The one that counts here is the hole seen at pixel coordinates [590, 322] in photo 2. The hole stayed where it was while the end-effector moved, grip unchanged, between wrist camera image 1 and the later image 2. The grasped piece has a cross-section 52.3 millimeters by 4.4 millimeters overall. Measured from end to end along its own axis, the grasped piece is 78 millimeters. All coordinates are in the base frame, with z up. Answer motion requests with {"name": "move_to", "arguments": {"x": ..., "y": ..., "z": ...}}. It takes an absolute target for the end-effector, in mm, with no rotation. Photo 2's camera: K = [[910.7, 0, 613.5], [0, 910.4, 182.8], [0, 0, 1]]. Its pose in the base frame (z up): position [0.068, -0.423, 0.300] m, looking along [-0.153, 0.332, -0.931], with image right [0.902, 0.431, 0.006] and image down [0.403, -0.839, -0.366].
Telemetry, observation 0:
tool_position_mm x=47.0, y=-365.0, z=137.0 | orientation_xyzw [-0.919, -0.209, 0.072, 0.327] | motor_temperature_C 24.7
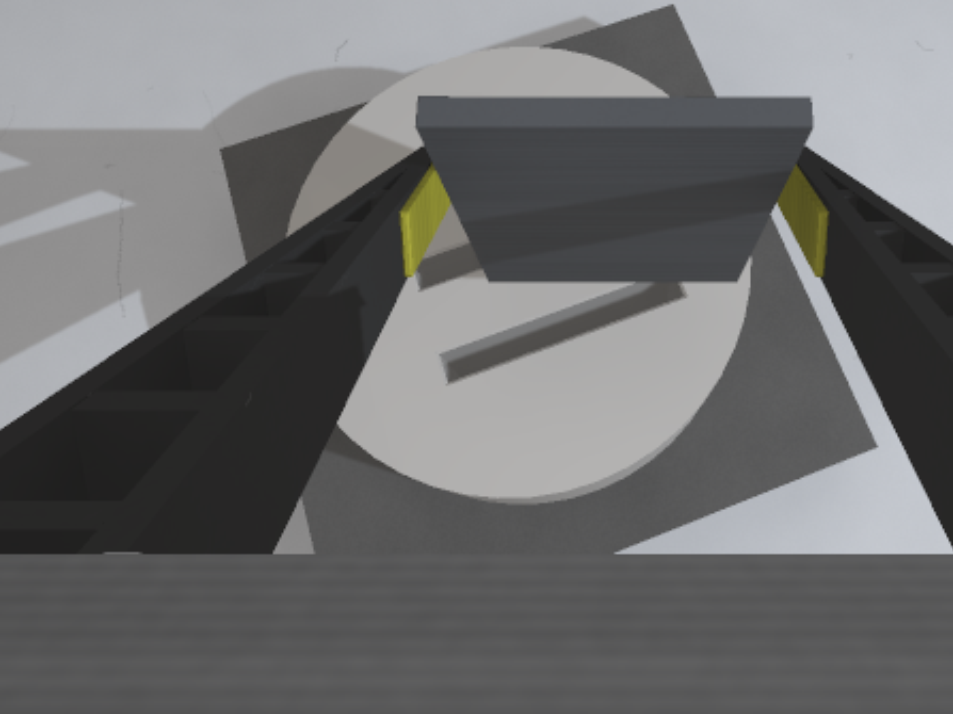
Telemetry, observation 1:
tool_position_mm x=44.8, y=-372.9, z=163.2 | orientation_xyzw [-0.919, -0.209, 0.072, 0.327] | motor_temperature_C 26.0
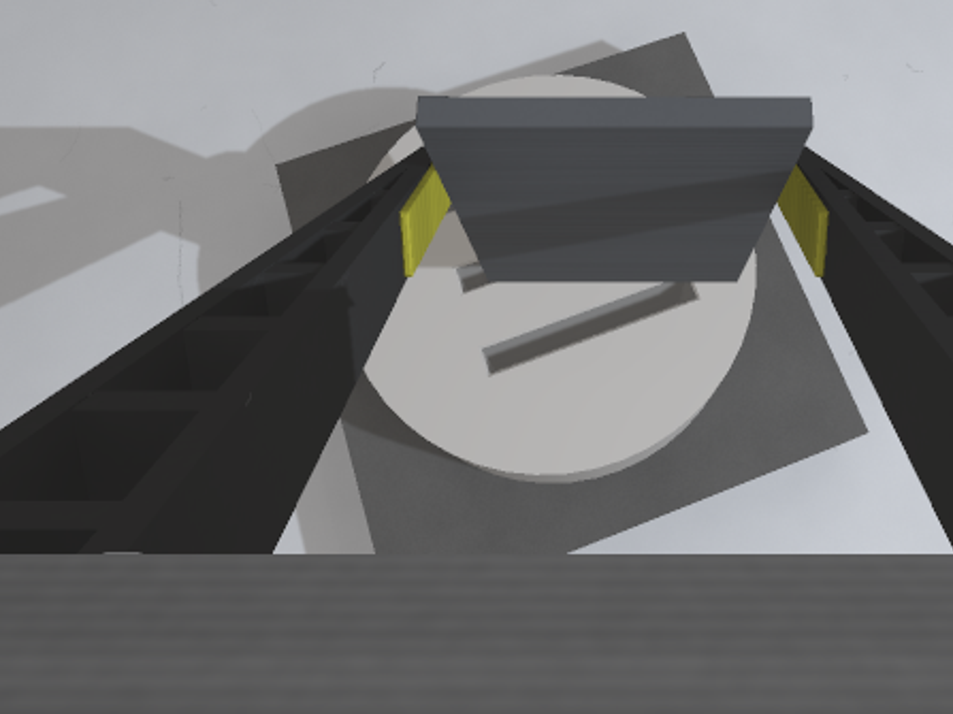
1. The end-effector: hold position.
{"name": "move_to", "arguments": {"x": 44.8, "y": -372.9, "z": 163.2}}
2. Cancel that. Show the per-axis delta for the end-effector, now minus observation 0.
x=-2.2, y=-7.9, z=26.2
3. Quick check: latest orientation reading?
[-0.919, -0.209, 0.072, 0.327]
